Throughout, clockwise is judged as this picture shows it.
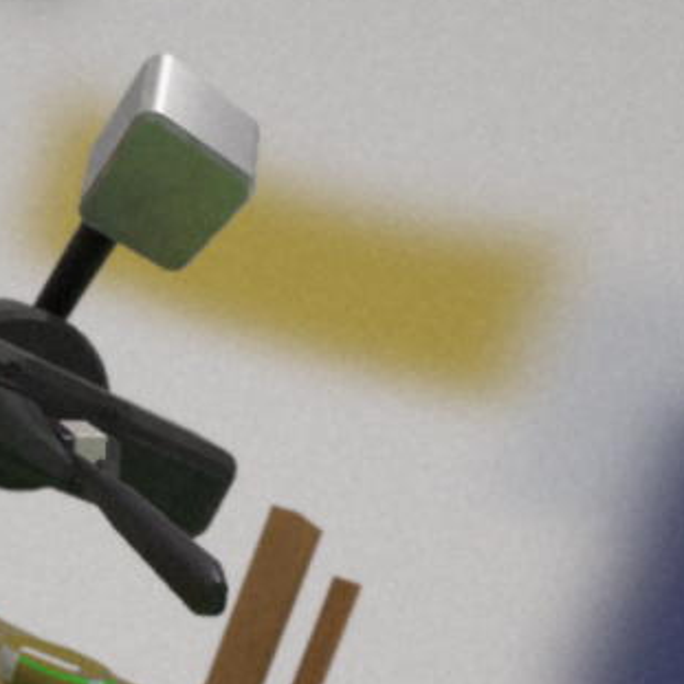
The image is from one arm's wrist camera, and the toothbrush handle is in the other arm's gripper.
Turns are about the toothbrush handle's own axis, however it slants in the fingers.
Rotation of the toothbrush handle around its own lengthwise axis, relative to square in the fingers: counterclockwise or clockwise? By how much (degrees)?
counterclockwise, 24°
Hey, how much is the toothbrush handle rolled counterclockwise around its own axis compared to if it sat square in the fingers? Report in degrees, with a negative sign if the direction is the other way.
24
